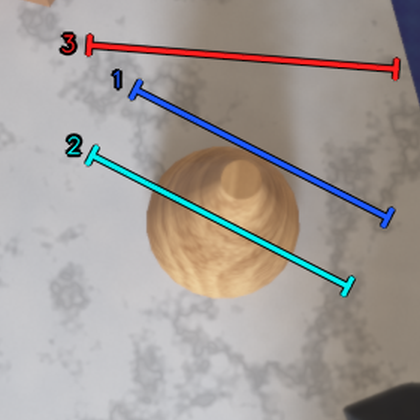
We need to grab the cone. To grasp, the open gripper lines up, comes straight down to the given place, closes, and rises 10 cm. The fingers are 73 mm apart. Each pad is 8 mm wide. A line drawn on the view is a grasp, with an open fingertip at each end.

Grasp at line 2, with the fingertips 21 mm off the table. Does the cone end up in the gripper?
Yes.
